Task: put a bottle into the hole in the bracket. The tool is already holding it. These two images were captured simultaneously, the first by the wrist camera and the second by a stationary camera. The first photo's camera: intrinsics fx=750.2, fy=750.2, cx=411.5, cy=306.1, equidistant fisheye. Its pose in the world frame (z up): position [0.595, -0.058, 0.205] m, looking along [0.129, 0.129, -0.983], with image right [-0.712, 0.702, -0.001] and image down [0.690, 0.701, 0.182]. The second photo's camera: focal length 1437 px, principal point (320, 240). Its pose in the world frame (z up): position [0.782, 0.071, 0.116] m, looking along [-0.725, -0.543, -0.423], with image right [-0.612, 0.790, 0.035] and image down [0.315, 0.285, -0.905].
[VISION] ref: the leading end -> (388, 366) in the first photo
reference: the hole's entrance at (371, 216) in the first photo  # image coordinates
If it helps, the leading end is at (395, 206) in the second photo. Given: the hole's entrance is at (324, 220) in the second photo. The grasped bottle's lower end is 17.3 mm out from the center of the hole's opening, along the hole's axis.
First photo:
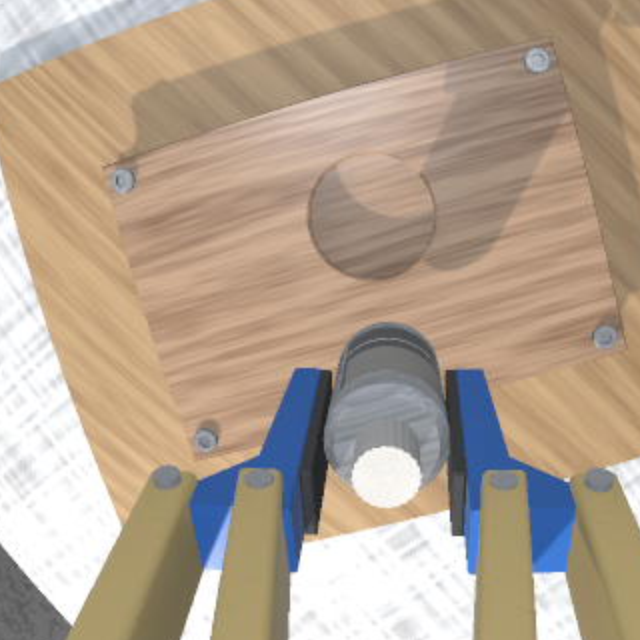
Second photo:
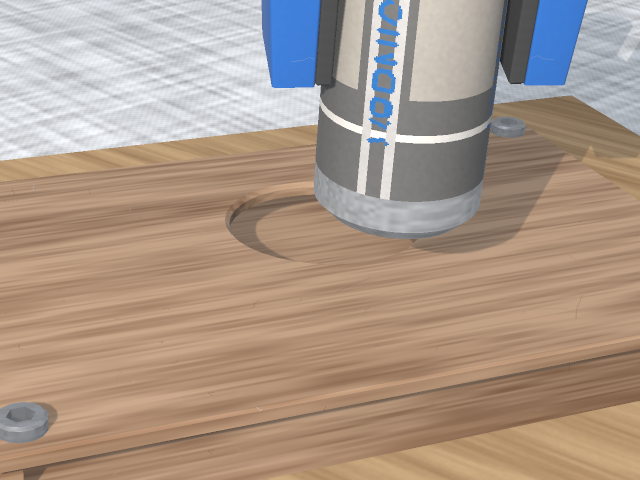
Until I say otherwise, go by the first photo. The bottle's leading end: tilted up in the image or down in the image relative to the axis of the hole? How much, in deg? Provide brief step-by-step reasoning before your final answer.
Leading end at (388, 366)
50 mm back along its center line: (386, 461)
If it were straight, that would be at (379, 443)
The difference has a component of 17.9 px down in the image
At about 5.46 px/mm, that's 17.9 / 5.46 = 3.3 mm
Its tail end leans asin(3.3 / 50) = 4° that way, so its leading end points up in the image
Final answer: Up, 4 degrees
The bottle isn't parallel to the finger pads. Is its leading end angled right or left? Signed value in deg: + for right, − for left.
-1
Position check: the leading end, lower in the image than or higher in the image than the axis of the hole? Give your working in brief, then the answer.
Leading end at (388, 366), hole at (371, 216)
Gap along the axis ≈ 17.3 mm
Pushed straight in, it lands at (390, 349)
Its miss has a component of 133.2 px down in the image
Scale that way ≈ 3.94 px/mm
Offset = 133.2 / 3.94 = 33.8 mm
Final answer: Lower
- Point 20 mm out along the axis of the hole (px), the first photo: (366, 222)
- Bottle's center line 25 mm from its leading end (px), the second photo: (413, 35)
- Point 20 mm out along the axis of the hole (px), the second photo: (329, 104)
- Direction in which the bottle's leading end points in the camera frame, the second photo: [-0.07, 0.88, 0.48]
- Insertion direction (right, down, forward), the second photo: [-0.04, 0.91, 0.42]
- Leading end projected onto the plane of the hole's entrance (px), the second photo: (388, 316)
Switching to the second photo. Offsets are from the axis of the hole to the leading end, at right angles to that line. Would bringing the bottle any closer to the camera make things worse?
Yes
